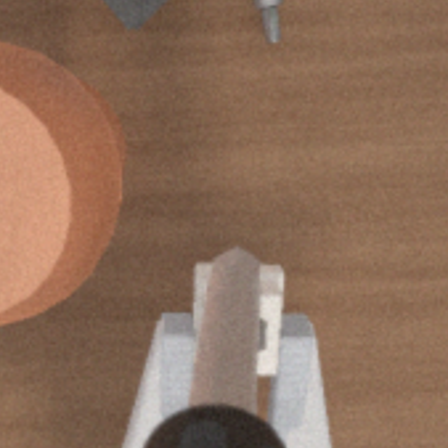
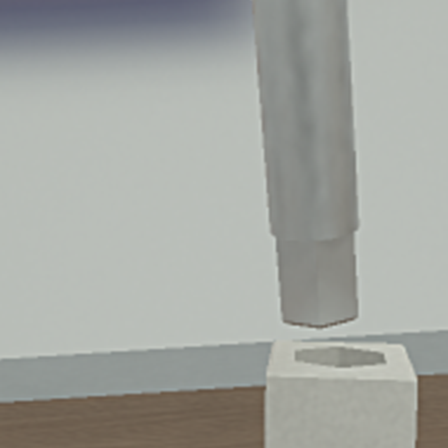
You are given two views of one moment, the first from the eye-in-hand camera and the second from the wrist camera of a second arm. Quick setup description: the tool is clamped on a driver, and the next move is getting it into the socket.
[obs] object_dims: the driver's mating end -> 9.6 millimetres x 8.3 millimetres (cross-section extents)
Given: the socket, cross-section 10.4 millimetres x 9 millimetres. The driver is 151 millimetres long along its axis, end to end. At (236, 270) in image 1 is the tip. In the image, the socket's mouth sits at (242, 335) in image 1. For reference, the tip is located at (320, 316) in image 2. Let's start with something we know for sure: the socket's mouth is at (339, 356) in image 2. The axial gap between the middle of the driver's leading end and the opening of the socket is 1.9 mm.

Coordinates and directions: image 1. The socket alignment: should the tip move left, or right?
Right
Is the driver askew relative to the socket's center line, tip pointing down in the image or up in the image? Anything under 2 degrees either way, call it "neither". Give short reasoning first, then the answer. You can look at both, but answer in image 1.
Tip at (236, 270)
50 mm back along its center line: (223, 389)
If it were straight, that would be at (257, 335)
The difference has a component of 56.2 px down in the image
At about 6.74 px/mm, that's 56.2 / 6.74 = 8.3 mm
Its back end leans asin(8.3 / 50) = 10° that way, so its tip points up in the image
Answer: Up
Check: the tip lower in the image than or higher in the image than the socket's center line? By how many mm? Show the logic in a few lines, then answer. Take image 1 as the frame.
Tip at (236, 270), socket at (242, 335)
Gap along the axis ≈ 1.9 mm
Pushed straight in, it lands at (235, 268)
Its miss has a component of 66.1 px up in the image
Scale that way ≈ 5.37 px/mm
Offset = 66.1 / 5.37 = 12.3 mm
Answer: 12.3 mm higher
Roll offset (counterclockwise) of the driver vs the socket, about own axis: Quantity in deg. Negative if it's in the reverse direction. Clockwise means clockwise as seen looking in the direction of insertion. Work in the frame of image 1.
0
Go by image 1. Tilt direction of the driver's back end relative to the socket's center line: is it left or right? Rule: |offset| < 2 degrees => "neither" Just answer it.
Left
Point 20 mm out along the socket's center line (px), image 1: (250, 362)
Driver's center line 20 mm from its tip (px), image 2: (308, 136)
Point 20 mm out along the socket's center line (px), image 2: (345, 154)
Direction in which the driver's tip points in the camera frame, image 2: [0.08, 0.95, 0.30]
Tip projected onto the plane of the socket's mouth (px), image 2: (319, 332)
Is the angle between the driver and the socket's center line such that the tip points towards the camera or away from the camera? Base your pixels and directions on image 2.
Away
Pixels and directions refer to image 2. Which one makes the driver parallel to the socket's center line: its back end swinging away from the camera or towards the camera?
Away
